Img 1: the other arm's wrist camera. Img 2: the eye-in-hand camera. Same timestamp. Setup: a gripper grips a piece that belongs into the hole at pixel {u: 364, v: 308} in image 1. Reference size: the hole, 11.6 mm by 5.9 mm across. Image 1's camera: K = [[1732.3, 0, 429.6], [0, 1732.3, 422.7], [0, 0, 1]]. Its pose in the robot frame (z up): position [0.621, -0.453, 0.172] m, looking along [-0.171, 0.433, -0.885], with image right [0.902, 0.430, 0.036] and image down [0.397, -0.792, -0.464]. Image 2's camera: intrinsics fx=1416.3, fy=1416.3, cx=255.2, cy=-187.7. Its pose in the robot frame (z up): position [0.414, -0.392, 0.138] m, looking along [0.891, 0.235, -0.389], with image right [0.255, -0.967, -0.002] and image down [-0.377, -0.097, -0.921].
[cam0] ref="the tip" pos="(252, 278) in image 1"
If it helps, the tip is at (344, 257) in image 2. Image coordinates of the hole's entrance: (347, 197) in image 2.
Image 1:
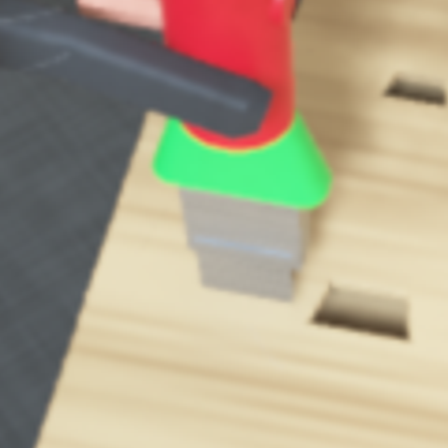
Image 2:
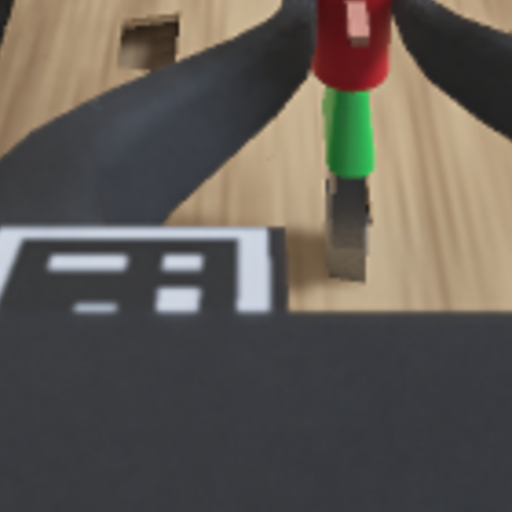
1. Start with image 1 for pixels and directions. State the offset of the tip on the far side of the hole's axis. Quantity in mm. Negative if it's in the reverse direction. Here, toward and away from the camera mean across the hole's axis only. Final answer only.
4.5
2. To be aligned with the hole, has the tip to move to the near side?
yes
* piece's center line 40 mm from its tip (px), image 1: (228, 41)
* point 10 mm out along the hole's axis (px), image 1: (364, 258)
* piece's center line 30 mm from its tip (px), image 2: (349, 67)
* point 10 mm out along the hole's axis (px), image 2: (348, 138)
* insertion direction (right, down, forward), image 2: [0.00, 0.92, 0.39]
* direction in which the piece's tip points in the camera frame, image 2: [0.00, 0.92, 0.39]
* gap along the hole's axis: 0.2 mm
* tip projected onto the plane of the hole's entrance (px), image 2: (344, 258)
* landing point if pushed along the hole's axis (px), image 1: (252, 278)
